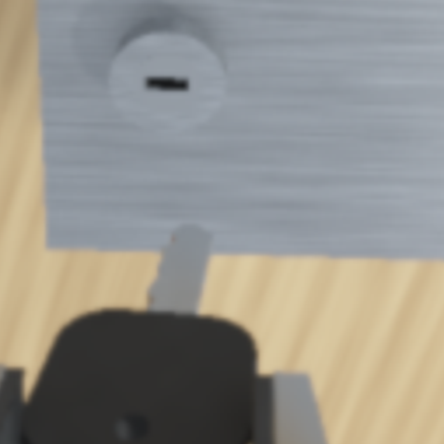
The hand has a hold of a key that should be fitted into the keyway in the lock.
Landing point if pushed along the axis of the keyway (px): (205, 76)
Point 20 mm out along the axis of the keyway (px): (156, 150)
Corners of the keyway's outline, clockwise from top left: (145, 76), (188, 78), (188, 90), (145, 89)
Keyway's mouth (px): (167, 83)
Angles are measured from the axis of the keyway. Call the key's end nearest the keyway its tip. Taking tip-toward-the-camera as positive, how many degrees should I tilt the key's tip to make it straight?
14 degrees
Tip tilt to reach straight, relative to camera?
14° toward the camera.
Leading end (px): (190, 231)
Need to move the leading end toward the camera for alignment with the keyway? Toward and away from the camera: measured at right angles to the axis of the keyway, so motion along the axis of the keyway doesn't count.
No
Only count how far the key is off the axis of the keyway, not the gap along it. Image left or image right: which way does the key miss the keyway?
Image right
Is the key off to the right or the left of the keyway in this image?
The right
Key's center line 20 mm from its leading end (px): (169, 307)
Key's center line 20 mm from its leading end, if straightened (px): (179, 340)
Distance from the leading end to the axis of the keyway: 8 mm
